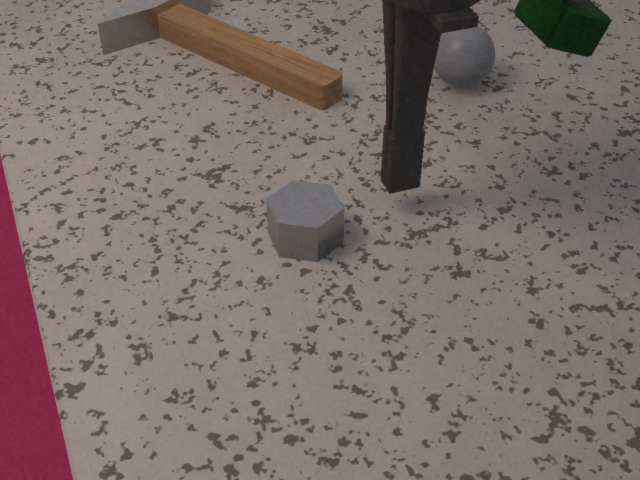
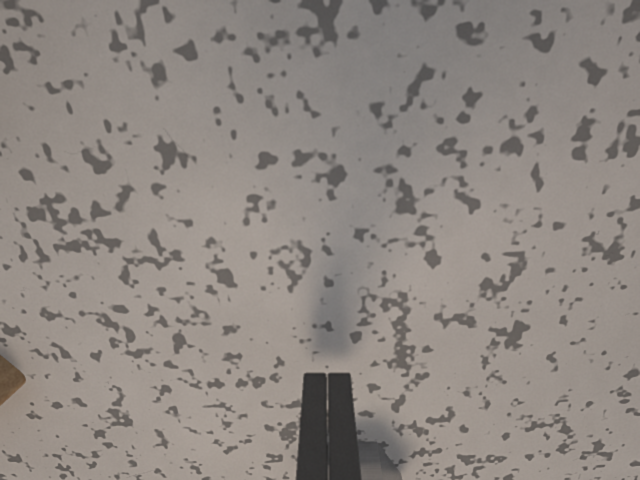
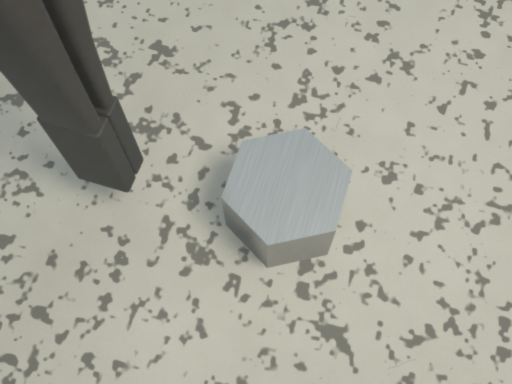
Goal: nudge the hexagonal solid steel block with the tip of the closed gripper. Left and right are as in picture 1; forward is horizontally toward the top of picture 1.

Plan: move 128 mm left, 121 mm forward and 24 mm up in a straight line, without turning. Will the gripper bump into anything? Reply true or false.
false
